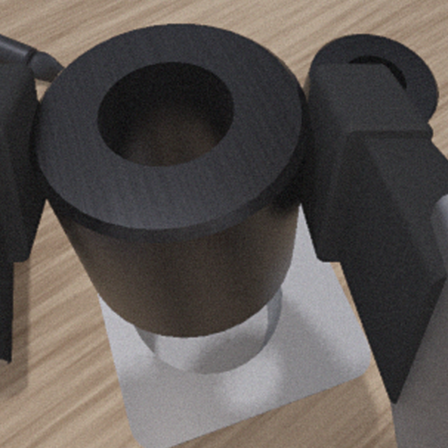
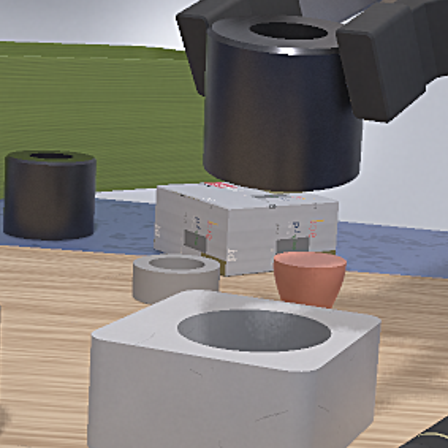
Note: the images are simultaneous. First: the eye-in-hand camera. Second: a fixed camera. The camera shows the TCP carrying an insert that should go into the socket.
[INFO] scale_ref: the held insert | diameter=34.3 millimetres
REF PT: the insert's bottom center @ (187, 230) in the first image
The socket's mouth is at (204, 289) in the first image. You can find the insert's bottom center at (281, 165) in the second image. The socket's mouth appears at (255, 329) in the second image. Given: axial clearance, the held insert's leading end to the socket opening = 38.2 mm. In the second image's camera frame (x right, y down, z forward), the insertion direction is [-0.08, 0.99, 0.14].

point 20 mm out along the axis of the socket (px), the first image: (209, 262)
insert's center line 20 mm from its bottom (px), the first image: (174, 159)
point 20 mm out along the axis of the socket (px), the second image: (260, 242)
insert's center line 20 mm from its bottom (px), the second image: (286, 77)
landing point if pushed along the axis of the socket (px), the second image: (271, 333)
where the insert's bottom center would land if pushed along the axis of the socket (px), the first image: (183, 290)

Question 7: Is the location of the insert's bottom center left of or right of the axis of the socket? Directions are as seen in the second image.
right

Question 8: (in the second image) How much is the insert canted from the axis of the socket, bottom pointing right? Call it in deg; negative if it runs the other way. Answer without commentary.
1

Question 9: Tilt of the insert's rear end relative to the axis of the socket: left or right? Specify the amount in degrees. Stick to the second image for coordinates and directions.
1 degree left

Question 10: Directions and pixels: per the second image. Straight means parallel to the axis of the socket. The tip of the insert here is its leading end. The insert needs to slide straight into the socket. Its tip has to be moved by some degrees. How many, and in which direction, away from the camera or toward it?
10 degrees, toward the camera.

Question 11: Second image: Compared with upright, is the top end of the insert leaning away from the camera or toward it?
toward

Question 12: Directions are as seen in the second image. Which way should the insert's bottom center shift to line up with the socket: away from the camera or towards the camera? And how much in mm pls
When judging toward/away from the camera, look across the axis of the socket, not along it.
2.9 mm away

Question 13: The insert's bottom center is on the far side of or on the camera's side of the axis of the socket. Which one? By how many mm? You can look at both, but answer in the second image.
2.9 mm to the camera's side

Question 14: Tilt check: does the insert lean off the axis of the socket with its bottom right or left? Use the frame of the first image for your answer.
right

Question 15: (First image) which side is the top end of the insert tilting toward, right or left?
left
